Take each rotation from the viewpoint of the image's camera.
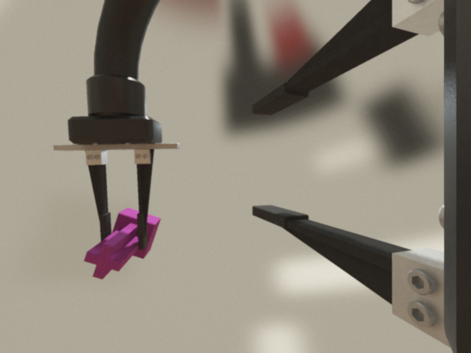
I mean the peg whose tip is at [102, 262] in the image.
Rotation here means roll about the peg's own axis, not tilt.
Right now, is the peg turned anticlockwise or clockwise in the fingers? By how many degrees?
Clockwise, 20.4 deg
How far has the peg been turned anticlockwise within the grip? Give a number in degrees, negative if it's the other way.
-20.4
